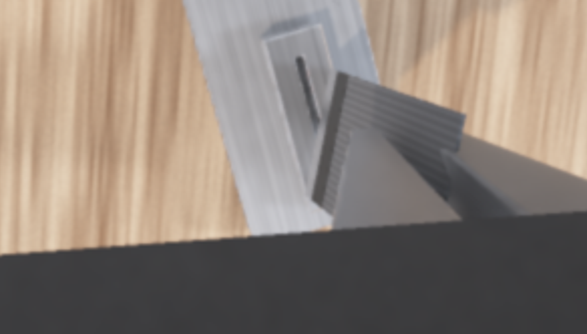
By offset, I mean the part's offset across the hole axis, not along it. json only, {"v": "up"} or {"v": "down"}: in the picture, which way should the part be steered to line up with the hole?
{"v": "up"}

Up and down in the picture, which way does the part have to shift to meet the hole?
Up

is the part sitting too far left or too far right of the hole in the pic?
too far right

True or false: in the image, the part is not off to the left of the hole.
True

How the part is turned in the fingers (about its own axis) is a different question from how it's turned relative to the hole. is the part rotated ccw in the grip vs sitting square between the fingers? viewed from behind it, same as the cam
no

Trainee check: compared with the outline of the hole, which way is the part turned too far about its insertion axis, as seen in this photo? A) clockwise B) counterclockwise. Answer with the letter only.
A

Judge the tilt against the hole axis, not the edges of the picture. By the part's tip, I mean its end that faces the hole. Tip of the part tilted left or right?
Left

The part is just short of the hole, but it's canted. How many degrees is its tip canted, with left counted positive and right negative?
+6°
